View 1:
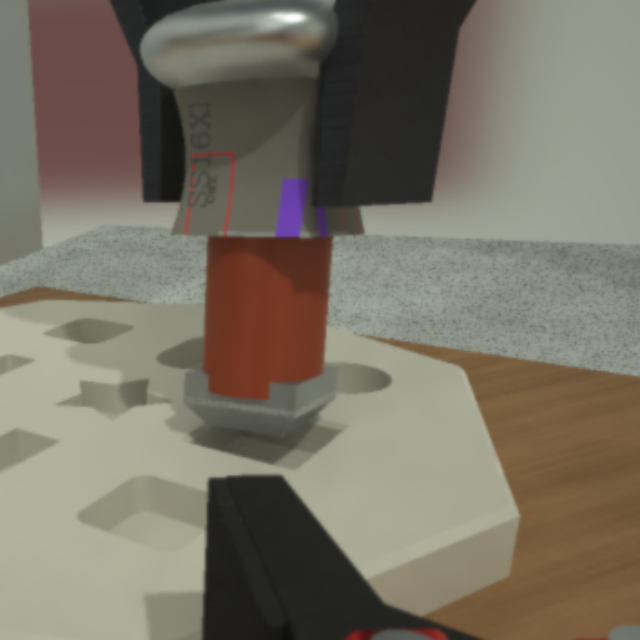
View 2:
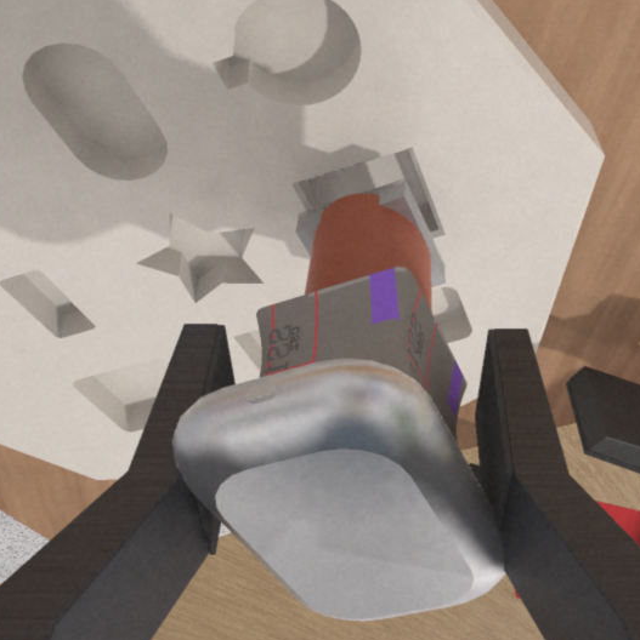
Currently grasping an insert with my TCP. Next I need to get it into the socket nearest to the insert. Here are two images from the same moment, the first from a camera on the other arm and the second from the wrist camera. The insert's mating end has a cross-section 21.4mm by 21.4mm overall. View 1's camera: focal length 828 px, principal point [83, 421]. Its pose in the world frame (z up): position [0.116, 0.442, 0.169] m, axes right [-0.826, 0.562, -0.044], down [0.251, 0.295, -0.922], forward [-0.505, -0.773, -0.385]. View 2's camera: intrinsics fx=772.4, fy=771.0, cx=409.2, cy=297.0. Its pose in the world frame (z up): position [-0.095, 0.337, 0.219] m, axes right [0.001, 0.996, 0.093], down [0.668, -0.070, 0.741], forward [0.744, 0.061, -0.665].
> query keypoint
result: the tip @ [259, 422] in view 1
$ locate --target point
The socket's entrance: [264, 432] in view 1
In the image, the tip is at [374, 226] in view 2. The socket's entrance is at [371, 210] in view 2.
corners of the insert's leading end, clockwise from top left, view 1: [208, 425], [240, 410], [310, 420], [281, 436]
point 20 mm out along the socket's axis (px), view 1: [269, 332]
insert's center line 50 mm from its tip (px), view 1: [274, 146]
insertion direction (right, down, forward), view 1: [0.04, 0.92, 0.38]
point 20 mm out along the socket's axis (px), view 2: [378, 284]
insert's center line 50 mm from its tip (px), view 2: [360, 423]
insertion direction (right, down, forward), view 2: [-0.09, -0.74, 0.67]
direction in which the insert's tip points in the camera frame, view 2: [0.01, -0.66, 0.75]
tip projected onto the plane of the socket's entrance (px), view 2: [374, 217]
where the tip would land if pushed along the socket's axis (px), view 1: [259, 435]

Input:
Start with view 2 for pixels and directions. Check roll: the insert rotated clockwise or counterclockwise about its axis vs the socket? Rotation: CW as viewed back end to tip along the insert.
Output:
counterclockwise

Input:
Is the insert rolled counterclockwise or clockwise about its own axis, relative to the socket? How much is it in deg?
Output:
counterclockwise, 4 degrees

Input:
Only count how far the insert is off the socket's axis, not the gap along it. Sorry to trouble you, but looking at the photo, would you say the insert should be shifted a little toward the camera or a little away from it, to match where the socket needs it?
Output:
toward

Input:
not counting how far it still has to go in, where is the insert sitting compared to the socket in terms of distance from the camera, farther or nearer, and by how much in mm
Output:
farther, 2 mm

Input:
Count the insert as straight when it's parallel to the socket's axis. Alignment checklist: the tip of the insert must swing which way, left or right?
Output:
left

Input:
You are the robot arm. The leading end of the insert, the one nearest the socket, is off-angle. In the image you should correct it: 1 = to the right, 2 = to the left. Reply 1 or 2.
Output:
2

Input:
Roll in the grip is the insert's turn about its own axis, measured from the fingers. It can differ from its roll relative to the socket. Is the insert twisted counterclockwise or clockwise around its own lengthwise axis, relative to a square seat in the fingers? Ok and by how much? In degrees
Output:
counterclockwise, 24 degrees

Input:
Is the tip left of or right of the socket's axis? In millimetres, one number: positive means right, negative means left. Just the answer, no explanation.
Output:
0

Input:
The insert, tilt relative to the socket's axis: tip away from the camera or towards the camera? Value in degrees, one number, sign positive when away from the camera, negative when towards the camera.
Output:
7

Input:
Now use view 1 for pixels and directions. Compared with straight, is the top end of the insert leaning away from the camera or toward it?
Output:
Away

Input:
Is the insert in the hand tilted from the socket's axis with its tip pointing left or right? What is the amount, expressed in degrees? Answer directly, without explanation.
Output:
left, 1 degree

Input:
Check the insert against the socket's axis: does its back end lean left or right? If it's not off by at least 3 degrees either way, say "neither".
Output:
neither
